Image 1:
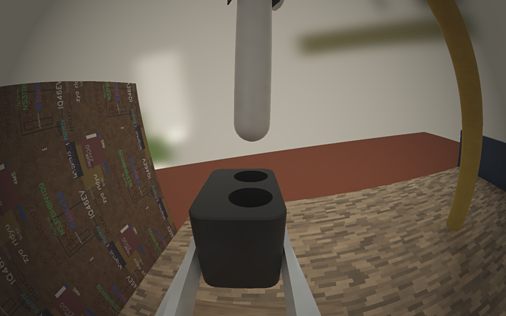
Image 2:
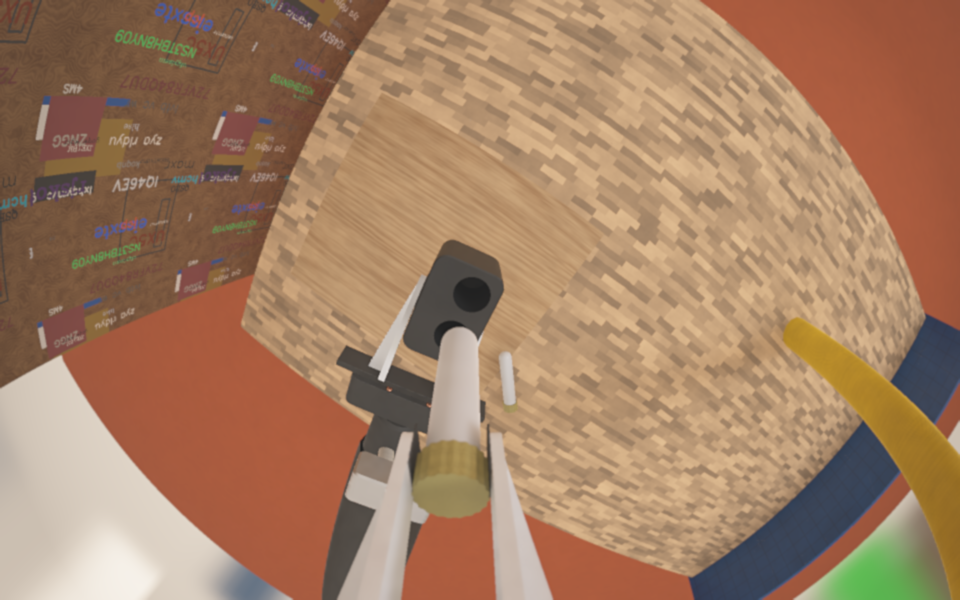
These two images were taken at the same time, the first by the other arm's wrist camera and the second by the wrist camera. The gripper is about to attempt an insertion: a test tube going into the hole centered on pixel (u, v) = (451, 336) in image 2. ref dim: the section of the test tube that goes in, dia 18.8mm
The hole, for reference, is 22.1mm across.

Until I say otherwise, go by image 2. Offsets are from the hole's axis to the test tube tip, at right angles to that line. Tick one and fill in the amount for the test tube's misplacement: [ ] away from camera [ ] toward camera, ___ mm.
Toward camera, 13.3 mm
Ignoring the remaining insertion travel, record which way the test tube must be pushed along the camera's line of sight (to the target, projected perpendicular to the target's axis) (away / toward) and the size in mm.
Away, 13.3 mm
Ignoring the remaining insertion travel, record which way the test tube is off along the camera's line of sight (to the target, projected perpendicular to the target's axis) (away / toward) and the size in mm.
Toward, 13.3 mm
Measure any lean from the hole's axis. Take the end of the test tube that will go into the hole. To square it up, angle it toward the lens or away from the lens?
Away from the lens
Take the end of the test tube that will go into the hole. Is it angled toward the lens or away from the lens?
Toward the lens
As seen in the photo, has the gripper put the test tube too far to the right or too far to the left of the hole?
It has put it too far to the right.
